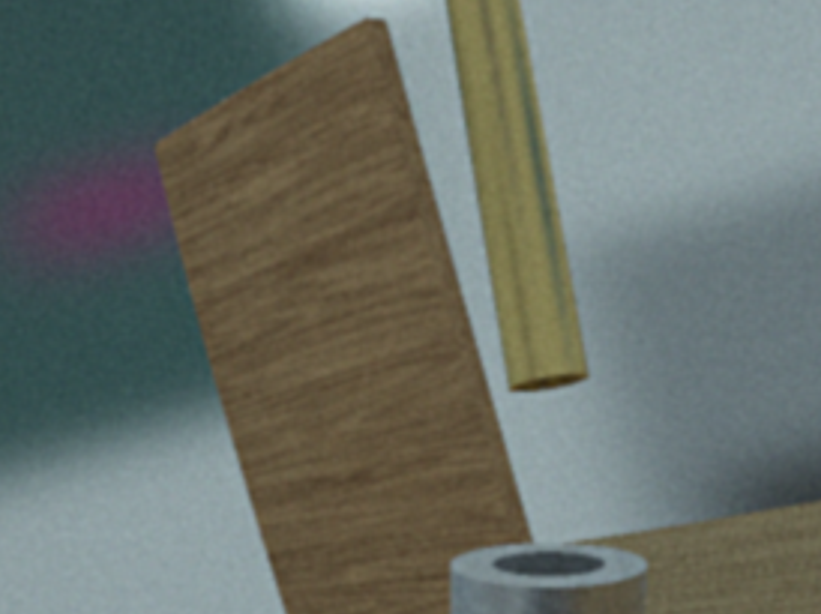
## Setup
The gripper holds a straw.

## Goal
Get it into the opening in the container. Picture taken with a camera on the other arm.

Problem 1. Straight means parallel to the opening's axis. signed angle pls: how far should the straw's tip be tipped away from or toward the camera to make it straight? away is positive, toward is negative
+13°
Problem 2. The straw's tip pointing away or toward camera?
toward
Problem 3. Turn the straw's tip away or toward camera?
away
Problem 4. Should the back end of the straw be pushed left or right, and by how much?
Right, 10°
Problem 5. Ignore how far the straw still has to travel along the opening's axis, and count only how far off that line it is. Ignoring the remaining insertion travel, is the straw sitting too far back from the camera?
Yes.
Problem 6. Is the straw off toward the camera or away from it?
away
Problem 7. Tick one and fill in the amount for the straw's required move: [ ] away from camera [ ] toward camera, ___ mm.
Toward camera, 3.6 mm
